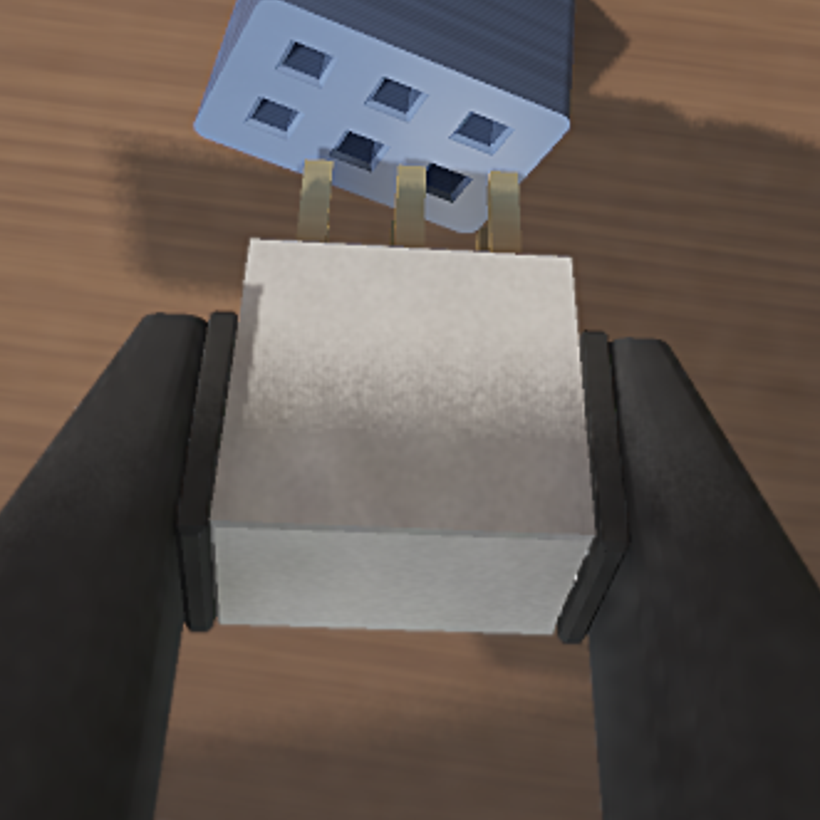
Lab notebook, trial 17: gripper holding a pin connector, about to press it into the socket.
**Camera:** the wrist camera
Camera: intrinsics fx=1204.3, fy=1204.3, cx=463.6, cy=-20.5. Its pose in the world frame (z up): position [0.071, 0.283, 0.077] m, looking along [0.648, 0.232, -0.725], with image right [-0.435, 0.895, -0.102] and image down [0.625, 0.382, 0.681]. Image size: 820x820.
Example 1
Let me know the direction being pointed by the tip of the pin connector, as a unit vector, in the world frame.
[0.06, -0.09, -0.99]

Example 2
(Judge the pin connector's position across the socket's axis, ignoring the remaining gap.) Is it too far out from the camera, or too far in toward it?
Too far out from the camera, 8.2 mm.

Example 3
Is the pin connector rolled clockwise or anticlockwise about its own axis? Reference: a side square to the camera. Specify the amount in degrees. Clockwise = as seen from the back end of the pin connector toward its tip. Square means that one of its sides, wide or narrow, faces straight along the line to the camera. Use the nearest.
4° clockwise

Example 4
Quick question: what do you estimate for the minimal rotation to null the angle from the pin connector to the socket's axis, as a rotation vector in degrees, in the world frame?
[5, 3, 0]

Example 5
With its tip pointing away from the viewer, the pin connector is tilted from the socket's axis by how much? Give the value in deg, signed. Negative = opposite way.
2

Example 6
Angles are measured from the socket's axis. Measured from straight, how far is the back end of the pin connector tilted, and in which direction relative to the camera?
2°, toward the camera

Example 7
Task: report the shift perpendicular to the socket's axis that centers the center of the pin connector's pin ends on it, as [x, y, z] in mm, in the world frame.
[-6.7, -6.0, 0.0]

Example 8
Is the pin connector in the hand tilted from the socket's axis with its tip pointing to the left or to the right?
Left

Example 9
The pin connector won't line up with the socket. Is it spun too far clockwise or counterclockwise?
It's spun 20° too far counterclockwise.

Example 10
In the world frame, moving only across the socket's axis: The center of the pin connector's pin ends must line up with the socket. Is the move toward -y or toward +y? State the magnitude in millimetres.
6.0 mm -y

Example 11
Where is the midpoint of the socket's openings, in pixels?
(377, 126)

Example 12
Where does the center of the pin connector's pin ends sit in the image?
(407, 202)

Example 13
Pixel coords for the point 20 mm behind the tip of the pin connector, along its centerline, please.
(400, 413)

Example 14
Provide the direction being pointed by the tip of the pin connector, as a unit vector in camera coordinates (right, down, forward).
[-0.01, -0.67, 0.74]

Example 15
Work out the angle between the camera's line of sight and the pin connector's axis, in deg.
53

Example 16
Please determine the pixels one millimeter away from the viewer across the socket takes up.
7.5

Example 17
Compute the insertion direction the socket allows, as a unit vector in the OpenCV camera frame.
[0.10, -0.68, 0.73]

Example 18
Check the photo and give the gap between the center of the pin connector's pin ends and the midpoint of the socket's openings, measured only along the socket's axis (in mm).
1.3

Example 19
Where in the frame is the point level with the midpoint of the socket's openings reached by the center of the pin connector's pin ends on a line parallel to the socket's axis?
(409, 191)

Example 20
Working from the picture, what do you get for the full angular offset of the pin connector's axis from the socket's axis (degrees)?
6
